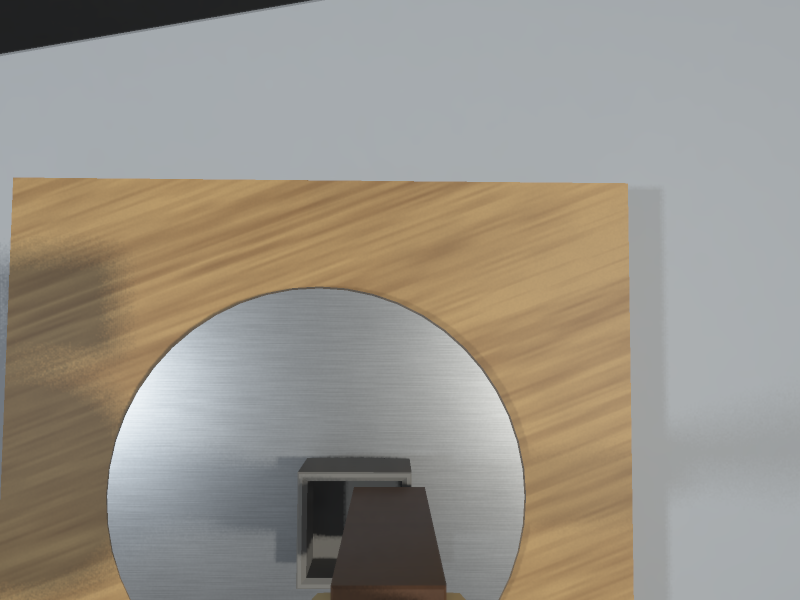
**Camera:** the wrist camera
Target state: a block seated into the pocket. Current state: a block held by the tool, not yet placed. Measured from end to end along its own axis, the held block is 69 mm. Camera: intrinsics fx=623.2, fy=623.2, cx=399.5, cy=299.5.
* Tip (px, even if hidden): (389, 522)
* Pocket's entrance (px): (354, 530)
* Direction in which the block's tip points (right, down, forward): [-0.02, 0.05, 1.00]
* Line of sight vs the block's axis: 17 deg
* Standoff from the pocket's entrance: 1 mm
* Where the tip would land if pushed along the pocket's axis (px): (389, 520)
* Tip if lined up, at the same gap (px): (353, 532)

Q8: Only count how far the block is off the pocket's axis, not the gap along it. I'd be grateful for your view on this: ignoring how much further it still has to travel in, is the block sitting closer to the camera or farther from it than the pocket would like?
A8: closer

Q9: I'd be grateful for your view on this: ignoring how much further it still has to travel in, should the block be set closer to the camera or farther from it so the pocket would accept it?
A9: farther

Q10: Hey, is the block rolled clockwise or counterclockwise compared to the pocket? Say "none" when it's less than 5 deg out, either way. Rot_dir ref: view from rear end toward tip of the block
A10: none

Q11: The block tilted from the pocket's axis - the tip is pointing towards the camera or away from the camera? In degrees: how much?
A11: 0 deg
